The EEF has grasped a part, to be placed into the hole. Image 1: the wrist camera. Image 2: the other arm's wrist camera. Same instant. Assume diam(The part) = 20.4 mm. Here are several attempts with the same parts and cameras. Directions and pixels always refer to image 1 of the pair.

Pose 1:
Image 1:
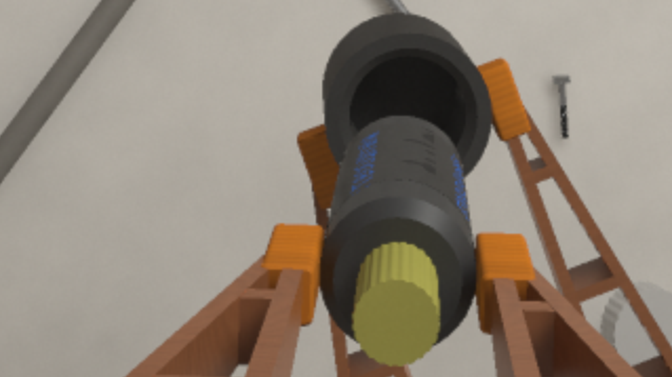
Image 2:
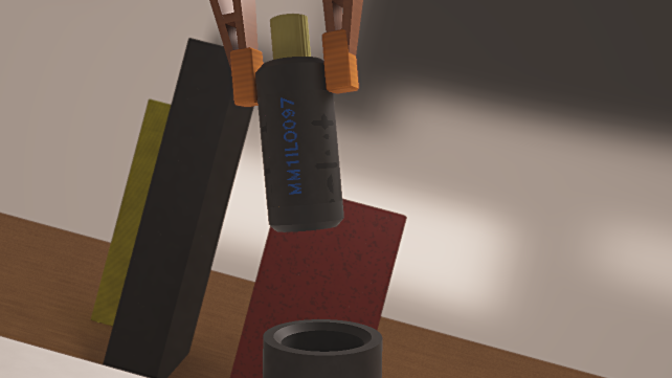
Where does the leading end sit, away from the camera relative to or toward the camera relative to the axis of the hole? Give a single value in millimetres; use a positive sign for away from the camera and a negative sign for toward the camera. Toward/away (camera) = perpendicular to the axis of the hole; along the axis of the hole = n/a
1
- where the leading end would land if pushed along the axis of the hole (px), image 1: [387, 127]

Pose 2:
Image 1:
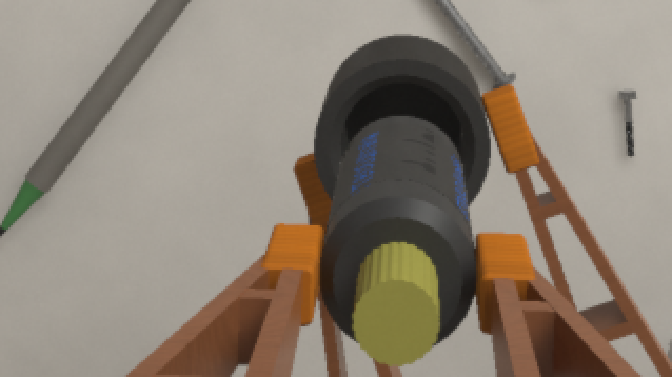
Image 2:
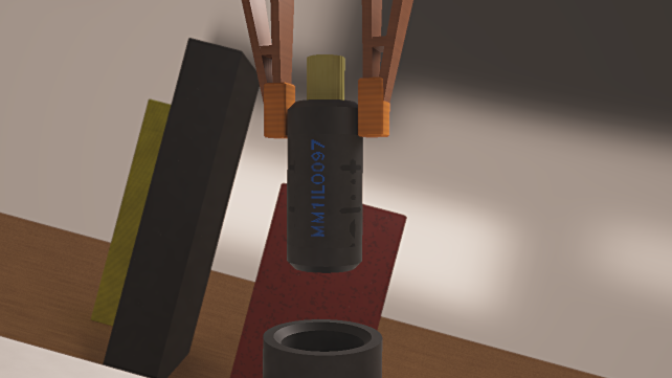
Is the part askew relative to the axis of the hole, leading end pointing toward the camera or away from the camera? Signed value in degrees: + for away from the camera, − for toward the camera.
0.0
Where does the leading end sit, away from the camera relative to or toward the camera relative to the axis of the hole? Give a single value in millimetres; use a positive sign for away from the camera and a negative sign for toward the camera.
-1
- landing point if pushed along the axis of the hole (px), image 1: [402, 142]
